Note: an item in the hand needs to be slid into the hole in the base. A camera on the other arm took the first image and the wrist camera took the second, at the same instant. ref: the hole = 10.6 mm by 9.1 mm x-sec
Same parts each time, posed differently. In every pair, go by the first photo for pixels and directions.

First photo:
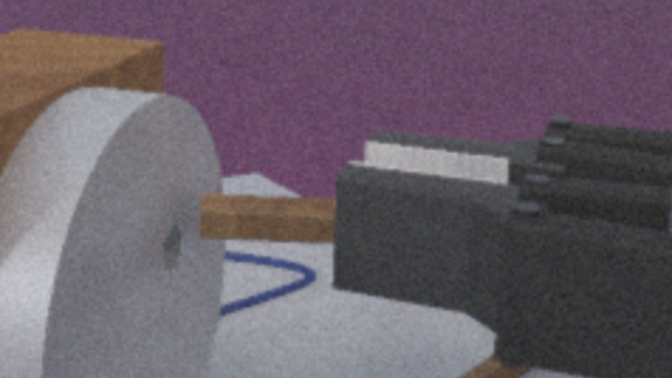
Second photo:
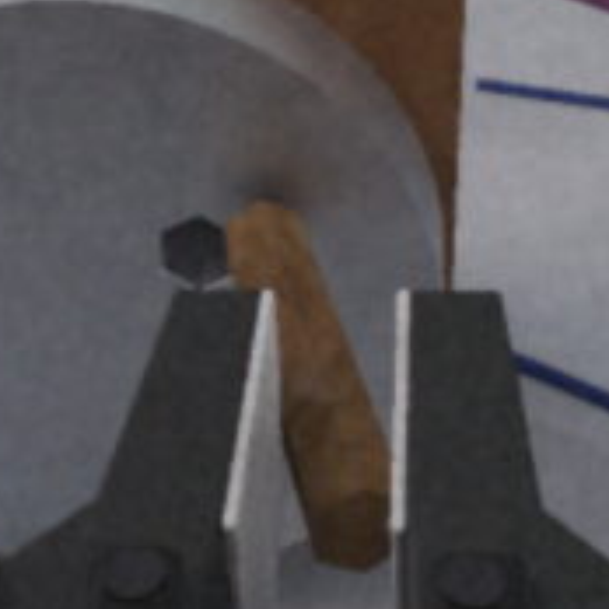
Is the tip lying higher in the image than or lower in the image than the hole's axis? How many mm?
Higher, 7.4 mm

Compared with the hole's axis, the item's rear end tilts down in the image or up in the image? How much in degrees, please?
Up, 6°

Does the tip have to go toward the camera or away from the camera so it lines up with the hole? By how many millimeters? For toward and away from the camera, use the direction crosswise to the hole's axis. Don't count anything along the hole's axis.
Toward, 5.7 mm

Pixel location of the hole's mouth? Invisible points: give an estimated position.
(173,248)

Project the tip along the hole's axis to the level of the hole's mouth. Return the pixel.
(189,214)

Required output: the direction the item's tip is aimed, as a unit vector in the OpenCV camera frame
[-1.00, -0.04, 0.06]

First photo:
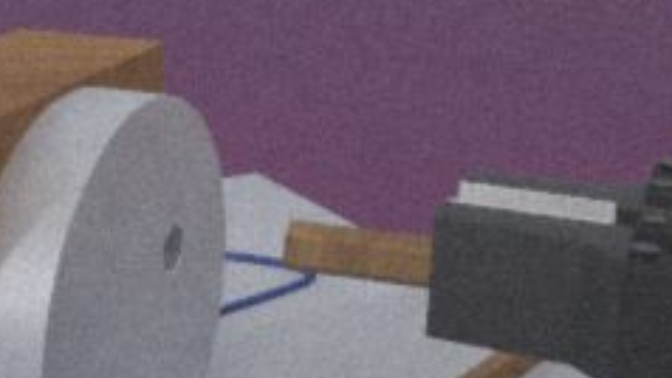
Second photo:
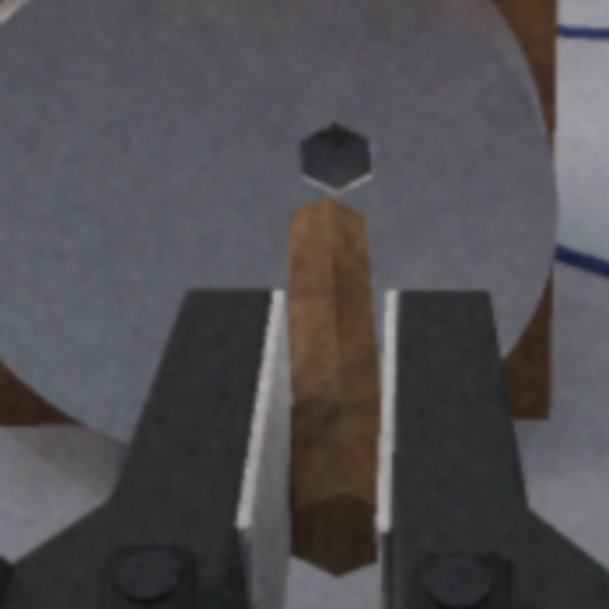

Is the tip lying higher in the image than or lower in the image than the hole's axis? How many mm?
Higher, 4.3 mm

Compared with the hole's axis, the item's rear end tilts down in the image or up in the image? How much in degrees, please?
Up, 1°

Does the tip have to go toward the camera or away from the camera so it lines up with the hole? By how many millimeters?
Away, 2.4 mm

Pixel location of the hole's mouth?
(173,248)

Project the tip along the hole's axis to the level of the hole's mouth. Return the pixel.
(172,226)

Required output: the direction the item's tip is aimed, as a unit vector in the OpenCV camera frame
[-0.95, -0.11, 0.29]

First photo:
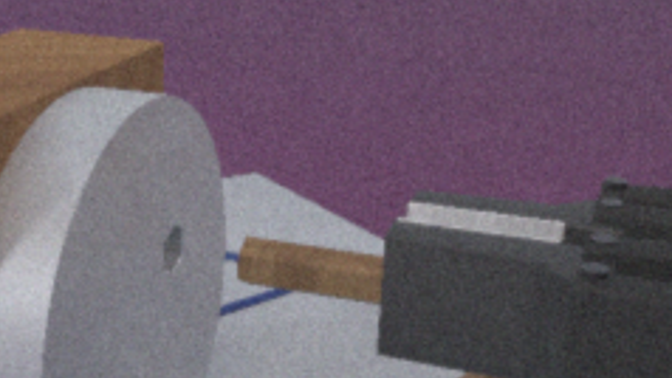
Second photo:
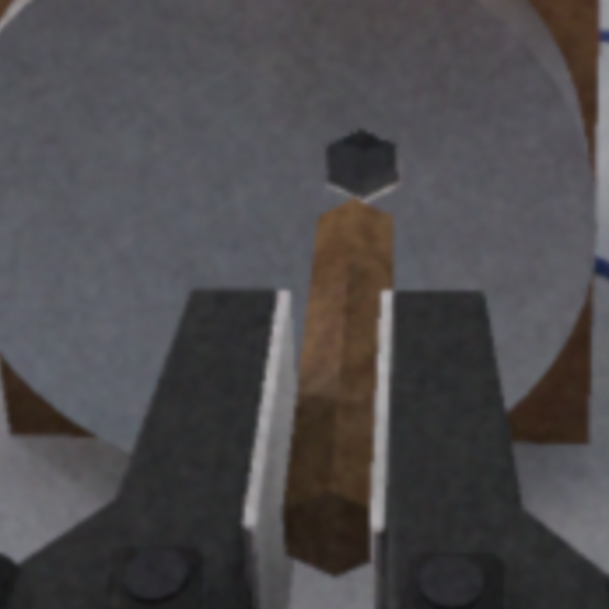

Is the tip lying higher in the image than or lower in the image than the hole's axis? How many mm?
0.0 mm

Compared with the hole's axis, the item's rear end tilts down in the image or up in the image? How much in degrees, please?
0°

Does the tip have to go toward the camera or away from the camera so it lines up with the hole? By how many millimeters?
0.0 mm

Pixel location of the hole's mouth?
(173,248)

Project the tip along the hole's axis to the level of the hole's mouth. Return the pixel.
(173,248)

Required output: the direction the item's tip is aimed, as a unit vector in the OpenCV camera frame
[-0.93, -0.12, 0.34]

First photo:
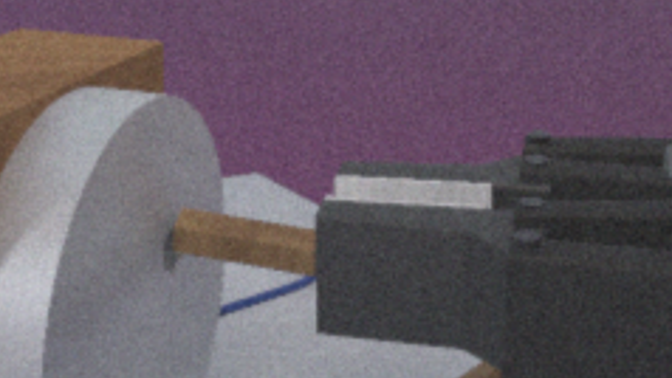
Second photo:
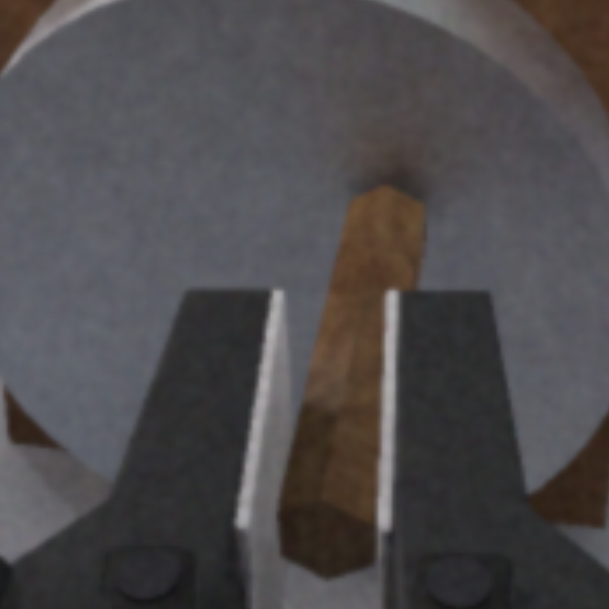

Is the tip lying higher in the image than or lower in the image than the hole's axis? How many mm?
Higher, 3.8 mm

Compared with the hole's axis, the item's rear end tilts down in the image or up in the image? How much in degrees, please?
Down, 1°

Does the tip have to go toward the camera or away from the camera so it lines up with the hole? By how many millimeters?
Away, 1.4 mm

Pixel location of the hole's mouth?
(173,248)

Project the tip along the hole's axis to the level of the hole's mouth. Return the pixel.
(174,229)

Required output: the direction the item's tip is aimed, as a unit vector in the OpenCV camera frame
[-0.93, -0.14, 0.33]

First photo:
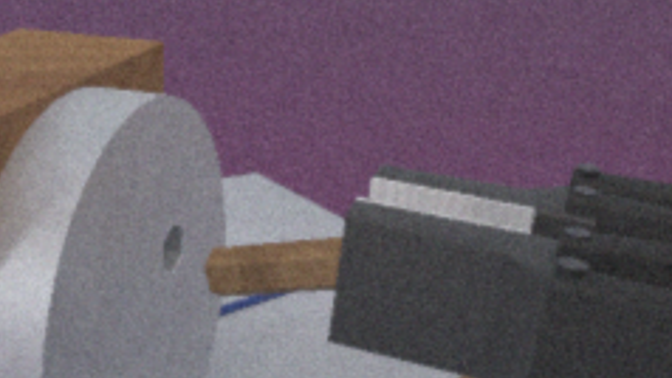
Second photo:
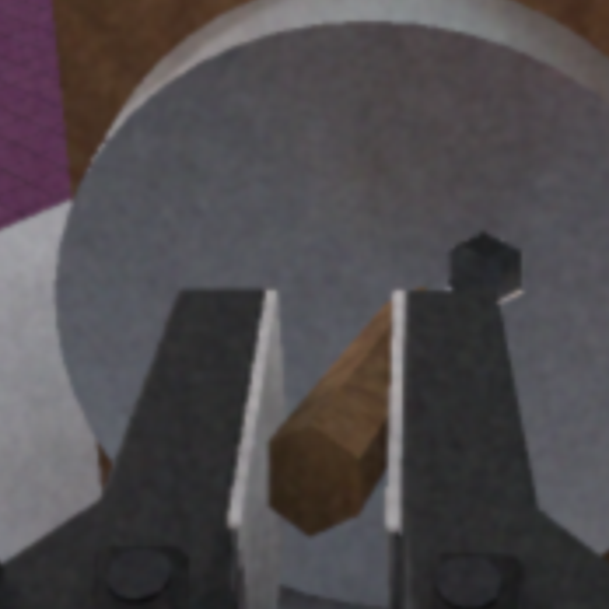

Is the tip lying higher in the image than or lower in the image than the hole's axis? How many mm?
Lower, 3.2 mm

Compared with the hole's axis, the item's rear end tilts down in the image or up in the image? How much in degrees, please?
Up, 11°

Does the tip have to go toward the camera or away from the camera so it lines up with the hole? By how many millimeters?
Away, 6.5 mm

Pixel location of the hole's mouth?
(173,248)

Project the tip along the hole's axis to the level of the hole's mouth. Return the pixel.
(159,262)

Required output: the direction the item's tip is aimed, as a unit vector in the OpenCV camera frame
[-0.84, 0.11, 0.54]
